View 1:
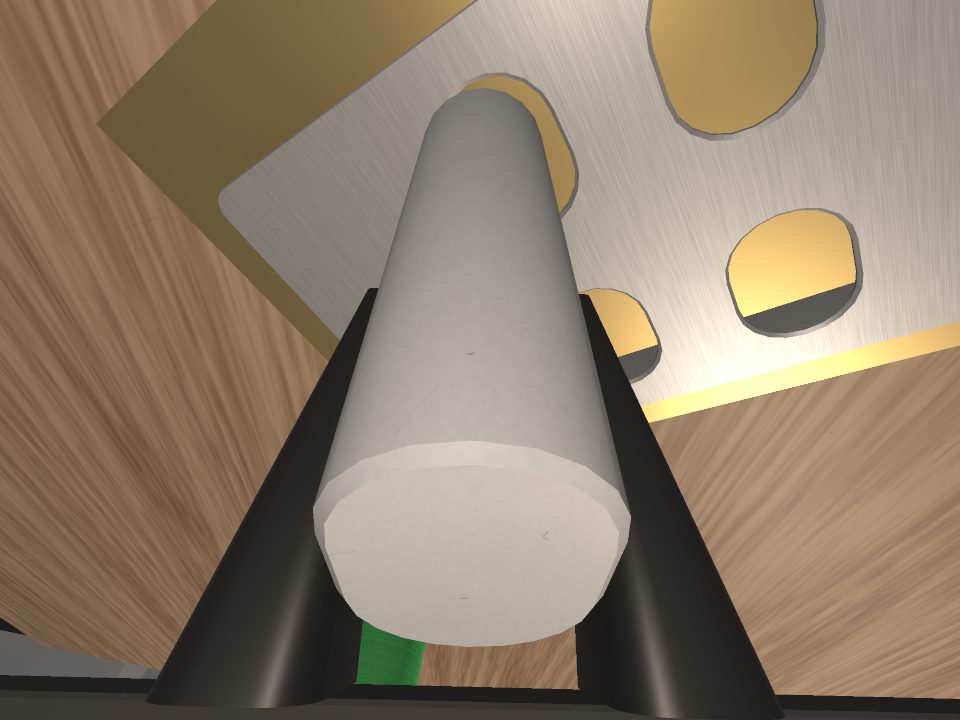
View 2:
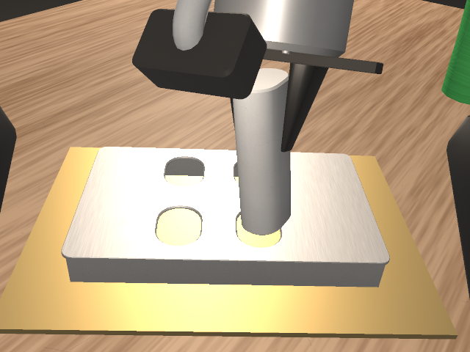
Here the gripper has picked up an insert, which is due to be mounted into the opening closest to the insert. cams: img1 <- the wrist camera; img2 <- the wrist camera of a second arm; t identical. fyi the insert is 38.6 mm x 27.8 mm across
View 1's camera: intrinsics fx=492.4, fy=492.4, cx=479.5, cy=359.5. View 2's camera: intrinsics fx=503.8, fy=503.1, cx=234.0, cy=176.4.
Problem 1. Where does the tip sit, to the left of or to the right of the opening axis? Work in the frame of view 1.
Left

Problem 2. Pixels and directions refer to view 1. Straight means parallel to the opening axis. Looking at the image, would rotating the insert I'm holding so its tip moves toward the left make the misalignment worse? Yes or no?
Yes

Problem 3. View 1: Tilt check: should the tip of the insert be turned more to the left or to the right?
right

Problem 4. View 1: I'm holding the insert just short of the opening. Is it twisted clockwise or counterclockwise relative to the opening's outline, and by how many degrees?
Clockwise, 33 degrees.

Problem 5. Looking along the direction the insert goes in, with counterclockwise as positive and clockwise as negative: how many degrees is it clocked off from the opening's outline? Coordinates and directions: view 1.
-33°

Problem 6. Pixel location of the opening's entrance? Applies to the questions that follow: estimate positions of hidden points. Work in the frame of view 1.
(507, 162)

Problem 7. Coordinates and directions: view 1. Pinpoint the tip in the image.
(482, 174)

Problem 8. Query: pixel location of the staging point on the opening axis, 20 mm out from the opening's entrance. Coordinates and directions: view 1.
(498, 195)

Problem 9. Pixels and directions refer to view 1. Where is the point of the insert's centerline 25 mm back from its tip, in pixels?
(480, 222)

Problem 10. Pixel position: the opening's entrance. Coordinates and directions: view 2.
(258, 226)

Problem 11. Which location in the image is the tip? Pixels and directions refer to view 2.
(266, 219)

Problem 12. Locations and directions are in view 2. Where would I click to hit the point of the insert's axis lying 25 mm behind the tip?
(265, 187)

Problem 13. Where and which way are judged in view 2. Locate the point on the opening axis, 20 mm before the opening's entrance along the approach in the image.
(260, 203)

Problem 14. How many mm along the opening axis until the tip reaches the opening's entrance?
9.0 mm

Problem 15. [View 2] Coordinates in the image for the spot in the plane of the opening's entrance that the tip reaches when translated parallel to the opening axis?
(265, 229)

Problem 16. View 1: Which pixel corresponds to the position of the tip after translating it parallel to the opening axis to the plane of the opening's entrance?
(487, 161)
